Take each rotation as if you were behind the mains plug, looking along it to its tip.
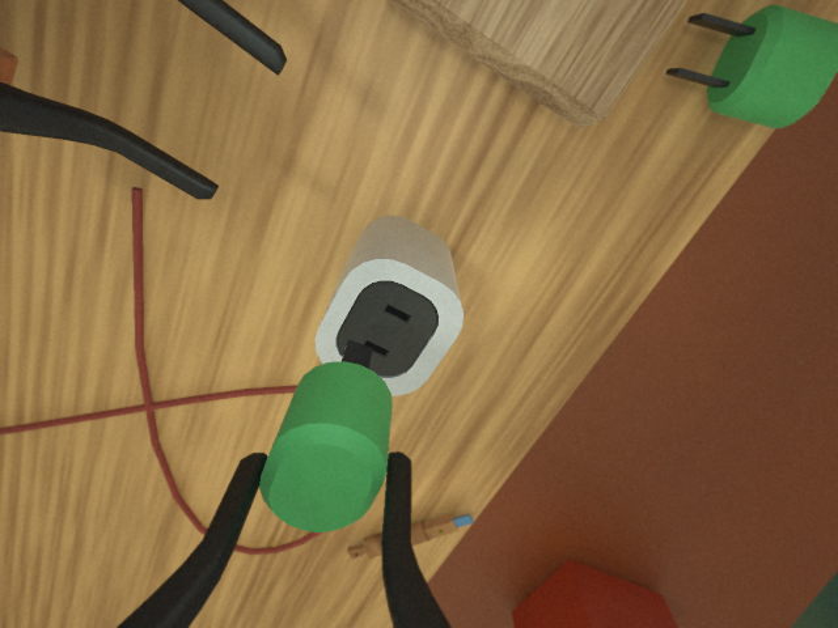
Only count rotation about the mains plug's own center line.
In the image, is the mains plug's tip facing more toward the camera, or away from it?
away
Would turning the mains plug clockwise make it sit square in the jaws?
no
